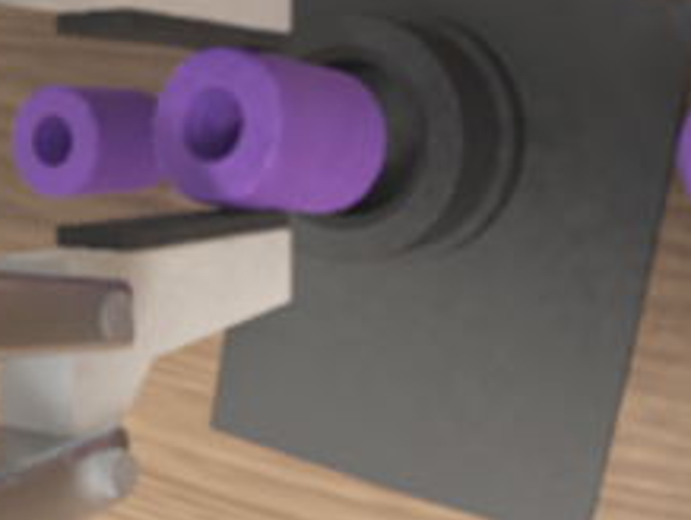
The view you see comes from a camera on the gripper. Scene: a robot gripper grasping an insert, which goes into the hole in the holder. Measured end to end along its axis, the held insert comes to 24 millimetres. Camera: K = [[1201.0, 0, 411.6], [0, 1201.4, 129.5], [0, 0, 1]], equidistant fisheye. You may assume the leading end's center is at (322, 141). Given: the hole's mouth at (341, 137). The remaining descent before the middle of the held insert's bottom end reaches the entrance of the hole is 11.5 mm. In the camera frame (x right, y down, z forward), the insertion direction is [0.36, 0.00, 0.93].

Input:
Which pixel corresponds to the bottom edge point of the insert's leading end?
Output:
(320, 212)
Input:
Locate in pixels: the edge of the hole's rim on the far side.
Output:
(270, 138)
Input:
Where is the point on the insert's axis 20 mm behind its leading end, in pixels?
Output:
(233, 128)
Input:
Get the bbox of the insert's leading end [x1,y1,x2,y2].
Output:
[265, 70, 384, 211]
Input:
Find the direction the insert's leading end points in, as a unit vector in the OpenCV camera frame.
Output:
[0.47, 0.09, 0.88]
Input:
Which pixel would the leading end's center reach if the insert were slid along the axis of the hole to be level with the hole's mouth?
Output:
(357, 140)
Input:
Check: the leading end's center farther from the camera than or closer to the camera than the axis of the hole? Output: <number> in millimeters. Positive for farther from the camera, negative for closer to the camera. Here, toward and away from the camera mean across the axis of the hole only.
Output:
-3
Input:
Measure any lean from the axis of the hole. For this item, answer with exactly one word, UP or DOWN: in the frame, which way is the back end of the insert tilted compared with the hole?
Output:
UP
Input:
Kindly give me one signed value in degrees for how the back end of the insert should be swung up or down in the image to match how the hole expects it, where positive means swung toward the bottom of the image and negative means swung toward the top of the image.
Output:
+5°
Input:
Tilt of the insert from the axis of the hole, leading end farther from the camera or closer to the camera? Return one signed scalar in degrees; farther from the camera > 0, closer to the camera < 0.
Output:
-7
